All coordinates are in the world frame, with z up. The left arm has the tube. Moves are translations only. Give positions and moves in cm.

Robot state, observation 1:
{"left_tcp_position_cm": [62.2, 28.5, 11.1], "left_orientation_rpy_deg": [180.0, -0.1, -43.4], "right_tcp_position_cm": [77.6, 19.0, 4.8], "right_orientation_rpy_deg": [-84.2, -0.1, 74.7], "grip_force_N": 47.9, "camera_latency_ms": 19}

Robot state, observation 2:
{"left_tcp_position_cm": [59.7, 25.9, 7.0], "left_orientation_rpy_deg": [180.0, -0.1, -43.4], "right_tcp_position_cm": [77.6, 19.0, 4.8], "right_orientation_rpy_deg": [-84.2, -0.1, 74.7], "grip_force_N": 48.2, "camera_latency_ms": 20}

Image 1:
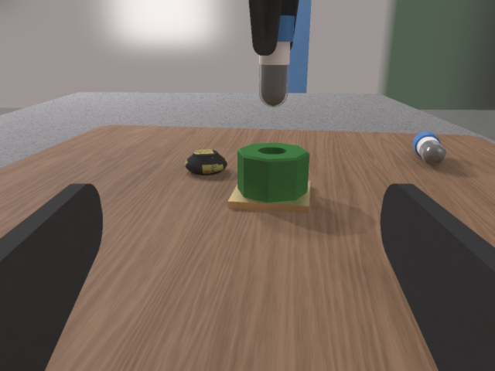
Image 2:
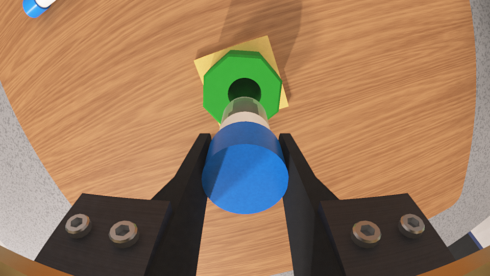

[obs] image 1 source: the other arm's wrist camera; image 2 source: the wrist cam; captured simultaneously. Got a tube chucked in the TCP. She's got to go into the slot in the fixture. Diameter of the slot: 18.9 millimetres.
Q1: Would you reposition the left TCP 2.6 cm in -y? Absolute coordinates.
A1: [59.7, 23.3, 7.0]
